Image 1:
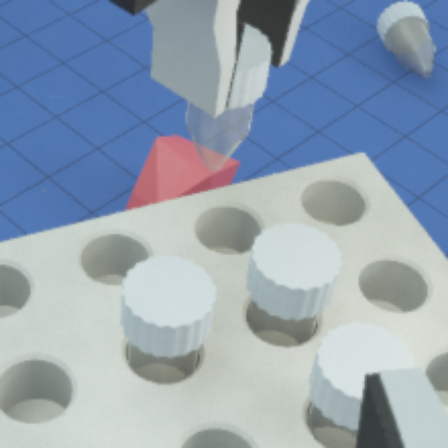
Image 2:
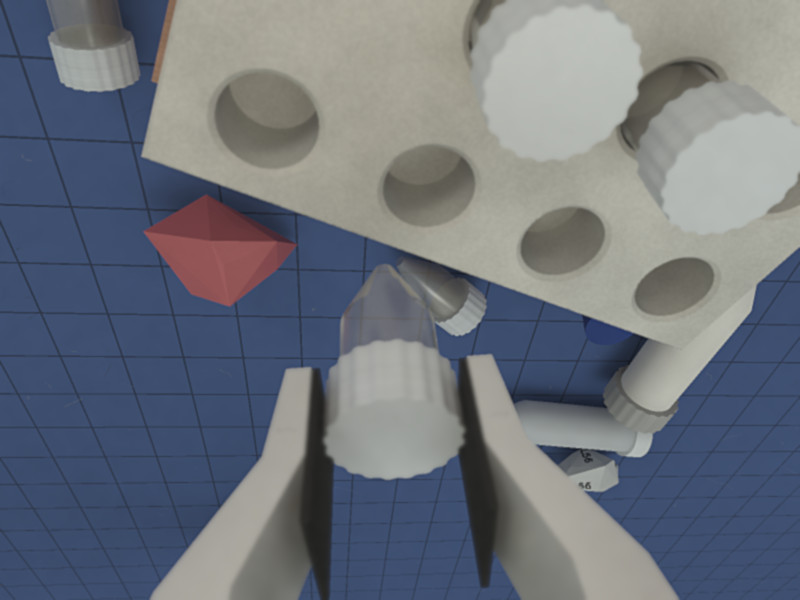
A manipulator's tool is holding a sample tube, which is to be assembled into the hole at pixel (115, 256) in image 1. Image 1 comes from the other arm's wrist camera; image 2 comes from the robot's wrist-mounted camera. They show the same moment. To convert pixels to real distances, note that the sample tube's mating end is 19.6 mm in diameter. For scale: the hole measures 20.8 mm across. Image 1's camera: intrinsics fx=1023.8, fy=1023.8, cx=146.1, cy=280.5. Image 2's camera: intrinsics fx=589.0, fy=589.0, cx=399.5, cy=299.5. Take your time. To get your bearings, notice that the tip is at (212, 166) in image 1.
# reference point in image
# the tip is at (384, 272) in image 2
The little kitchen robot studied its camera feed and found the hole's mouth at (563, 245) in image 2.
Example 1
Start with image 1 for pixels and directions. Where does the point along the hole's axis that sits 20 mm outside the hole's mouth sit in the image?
(117, 209)
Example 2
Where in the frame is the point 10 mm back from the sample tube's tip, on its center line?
(215, 142)
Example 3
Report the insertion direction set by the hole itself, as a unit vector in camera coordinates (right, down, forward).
[-0.05, 0.66, 0.75]
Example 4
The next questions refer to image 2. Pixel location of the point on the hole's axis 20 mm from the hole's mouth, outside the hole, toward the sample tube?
(588, 301)
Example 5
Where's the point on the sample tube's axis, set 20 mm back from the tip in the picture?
(388, 334)
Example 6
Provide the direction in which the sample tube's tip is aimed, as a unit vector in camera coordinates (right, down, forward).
[-0.06, -0.67, 0.74]
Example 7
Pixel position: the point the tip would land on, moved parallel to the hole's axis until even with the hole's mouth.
(382, 251)
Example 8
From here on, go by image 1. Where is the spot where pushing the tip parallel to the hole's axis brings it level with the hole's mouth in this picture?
(209, 184)
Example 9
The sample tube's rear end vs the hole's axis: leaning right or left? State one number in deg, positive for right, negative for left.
+0.1
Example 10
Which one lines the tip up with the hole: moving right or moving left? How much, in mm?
Left, 27.1 mm
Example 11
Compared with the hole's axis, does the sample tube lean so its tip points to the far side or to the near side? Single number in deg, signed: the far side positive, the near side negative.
-0.2
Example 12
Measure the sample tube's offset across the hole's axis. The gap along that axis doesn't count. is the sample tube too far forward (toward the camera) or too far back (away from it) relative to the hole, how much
too far back, 34.9 mm
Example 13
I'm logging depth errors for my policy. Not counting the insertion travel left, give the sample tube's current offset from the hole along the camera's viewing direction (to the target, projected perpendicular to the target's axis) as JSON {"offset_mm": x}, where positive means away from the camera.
{"offset_mm": 34.9}
